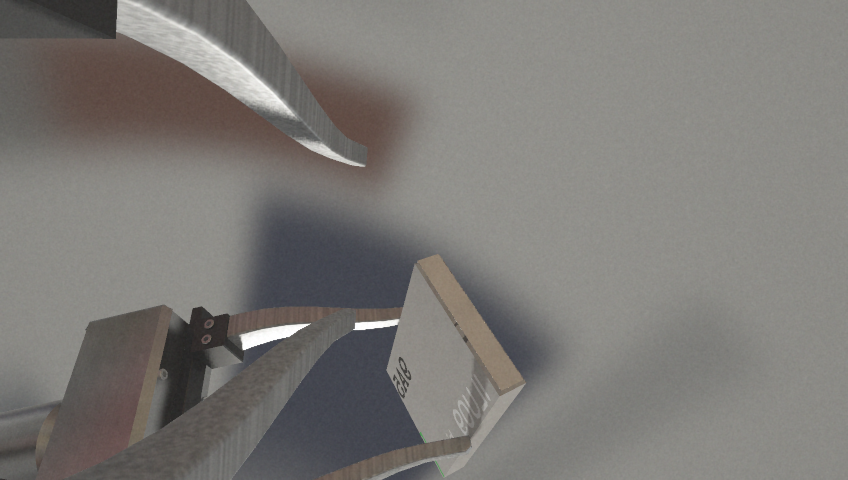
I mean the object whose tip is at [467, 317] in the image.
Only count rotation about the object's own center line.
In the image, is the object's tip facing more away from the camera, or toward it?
Toward
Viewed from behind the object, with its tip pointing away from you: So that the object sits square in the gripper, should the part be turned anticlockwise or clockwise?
Anticlockwise
